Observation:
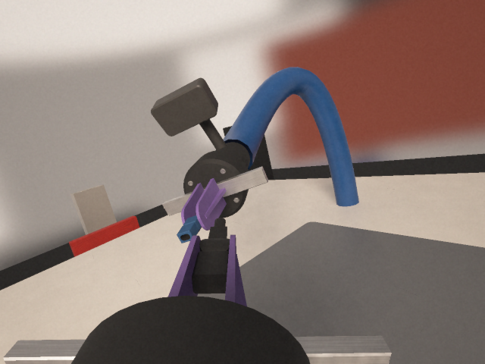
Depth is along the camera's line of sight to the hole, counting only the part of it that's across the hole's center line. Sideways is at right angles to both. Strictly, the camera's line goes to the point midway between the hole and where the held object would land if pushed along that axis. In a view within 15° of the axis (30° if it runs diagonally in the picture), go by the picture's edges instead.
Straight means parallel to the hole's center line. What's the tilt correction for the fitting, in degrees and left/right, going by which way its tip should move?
7° right
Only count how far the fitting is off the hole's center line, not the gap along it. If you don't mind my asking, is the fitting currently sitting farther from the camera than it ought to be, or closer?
closer
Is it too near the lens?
Yes
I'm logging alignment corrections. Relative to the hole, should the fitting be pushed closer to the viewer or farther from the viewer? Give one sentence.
It should be pushed farther from the viewer.
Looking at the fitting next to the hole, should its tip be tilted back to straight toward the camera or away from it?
Its tip should be tilted back toward the camera.
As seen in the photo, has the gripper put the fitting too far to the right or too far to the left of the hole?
It has put it too far to the right.
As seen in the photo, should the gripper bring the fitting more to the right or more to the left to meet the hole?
It should bring it more to the left.
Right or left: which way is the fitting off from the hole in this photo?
It's off to the right.
